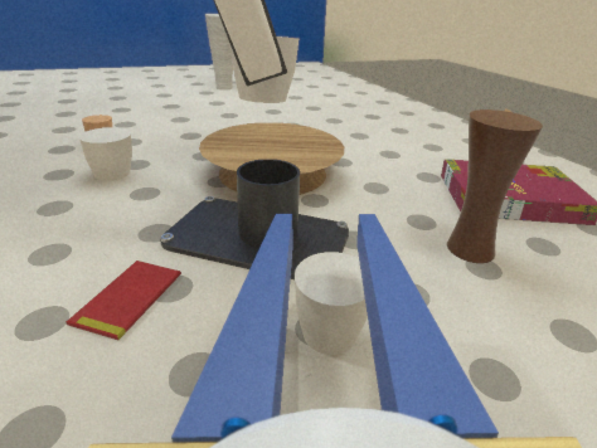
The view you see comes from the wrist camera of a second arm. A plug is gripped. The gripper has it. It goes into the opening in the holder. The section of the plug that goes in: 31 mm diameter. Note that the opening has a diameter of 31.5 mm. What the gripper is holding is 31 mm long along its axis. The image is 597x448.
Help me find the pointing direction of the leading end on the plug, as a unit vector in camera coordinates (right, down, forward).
[-0.09, 0.94, 0.32]
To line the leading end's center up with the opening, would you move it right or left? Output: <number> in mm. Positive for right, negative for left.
3.1
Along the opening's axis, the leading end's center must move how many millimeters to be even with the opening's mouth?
39.5 mm
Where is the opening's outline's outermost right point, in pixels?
[297, 171]
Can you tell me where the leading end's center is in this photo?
[262, 99]
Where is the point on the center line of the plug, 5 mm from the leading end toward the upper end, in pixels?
[263, 89]
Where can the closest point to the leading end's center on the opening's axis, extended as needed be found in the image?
[268, 100]
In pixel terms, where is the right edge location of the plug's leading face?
[285, 100]
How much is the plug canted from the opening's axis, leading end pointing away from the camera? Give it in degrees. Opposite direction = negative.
-6
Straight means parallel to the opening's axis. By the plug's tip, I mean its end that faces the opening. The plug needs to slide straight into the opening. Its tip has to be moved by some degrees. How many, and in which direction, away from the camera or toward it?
6 degrees, away from the camera.
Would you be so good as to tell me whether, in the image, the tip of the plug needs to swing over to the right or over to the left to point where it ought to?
It needs to swing 3° over to the right.
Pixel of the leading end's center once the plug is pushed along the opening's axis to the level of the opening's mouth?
[262, 169]
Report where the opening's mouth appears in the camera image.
[268, 171]
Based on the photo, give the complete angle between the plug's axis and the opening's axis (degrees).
7
